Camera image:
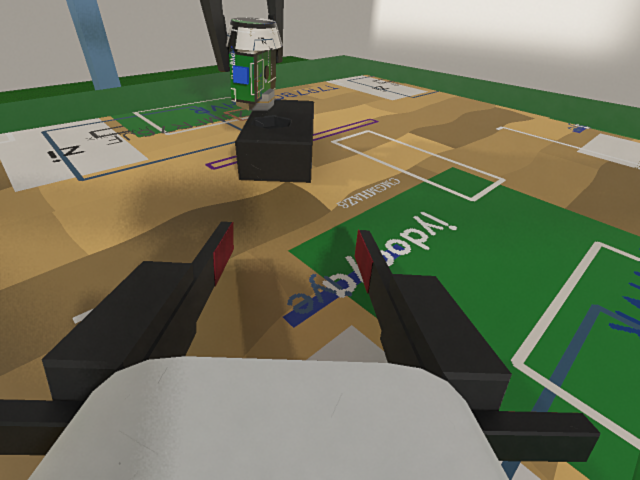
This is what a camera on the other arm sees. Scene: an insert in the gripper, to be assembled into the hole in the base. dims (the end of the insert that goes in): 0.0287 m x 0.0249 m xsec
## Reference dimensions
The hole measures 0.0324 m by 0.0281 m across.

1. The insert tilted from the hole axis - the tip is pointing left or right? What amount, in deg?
left, 3°
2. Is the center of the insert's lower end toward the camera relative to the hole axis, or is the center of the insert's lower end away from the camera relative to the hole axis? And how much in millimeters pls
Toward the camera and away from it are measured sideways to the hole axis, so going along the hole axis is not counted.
Unclear from this view: probably between 5.0 mm toward and 6.0 mm away. A closer look or another angle would help.
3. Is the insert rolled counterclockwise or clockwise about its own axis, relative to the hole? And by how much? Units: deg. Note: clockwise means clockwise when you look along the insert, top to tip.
clockwise, 10°
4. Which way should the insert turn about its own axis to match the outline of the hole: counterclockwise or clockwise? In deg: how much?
counterclockwise, 10°
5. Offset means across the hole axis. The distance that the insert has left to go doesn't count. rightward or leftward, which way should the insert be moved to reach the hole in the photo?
rightward
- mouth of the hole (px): [271, 121]
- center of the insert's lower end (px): [255, 105]
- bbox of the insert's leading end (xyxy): [237, 101, 272, 110]
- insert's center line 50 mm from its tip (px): [254, 27]
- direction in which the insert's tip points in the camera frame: [-0.10, 0.80, 0.60]
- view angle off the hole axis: 73°
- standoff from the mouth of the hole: 11.2 mm
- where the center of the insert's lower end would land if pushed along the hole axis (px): [256, 120]
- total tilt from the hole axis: 3°
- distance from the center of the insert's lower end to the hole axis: 12.0 mm
